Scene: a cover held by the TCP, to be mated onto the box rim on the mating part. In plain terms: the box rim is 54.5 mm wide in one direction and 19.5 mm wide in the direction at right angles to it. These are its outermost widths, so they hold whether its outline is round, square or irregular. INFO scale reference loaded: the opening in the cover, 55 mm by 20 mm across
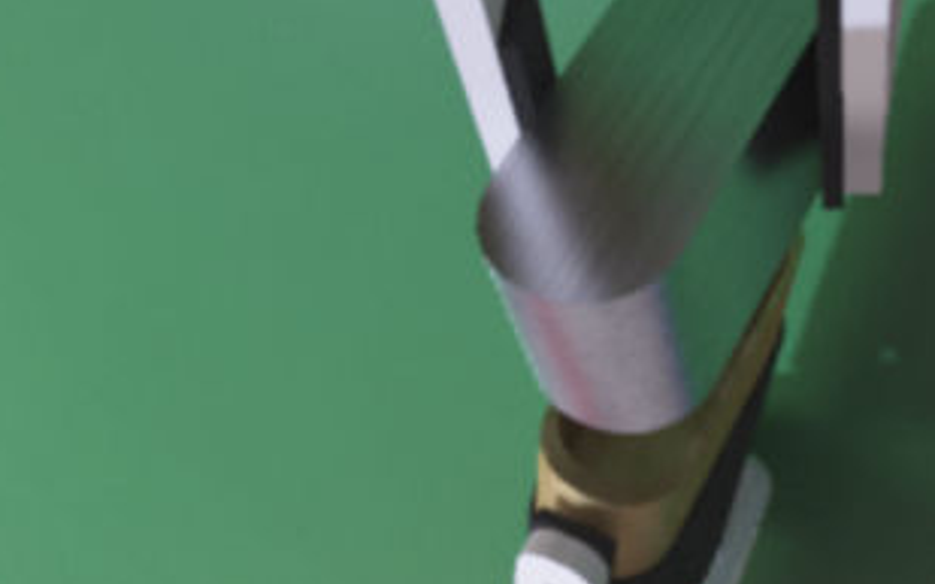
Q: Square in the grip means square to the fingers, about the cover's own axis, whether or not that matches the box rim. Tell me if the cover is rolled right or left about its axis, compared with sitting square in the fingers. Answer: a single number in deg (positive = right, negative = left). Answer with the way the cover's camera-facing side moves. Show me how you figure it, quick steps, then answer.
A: Across its leading end, its midline runs from (619, 196) to (786, 255)
Square in the fingers, that would run from (608, 228) to (794, 222)
So it's rolled about 25° left
Answer: -25
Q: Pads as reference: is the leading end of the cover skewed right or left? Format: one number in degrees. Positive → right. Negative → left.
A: 2
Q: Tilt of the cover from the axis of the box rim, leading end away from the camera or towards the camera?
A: Away
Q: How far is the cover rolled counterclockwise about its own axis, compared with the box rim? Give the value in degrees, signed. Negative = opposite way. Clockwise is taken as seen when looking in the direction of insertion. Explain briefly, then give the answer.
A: Across its leading end, its midline runs from (619, 196) to (786, 255)
Matched to the box rim, that would run from (617, 198) to (787, 252)
So it's rolled about 2° clockwise
Answer: -2
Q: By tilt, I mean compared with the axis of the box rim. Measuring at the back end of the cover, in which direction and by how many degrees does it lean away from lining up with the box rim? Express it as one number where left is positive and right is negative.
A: +13°
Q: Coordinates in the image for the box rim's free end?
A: (679, 330)
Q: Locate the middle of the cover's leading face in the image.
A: (700, 225)
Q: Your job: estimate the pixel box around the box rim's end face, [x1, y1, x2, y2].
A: [543, 178, 803, 506]
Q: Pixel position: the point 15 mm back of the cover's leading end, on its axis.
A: (685, 148)
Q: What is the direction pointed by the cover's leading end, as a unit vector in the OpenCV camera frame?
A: [0.04, 0.52, 0.85]
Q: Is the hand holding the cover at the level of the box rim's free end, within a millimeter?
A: No
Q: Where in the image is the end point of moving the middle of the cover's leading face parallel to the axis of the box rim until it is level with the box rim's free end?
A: (679, 330)
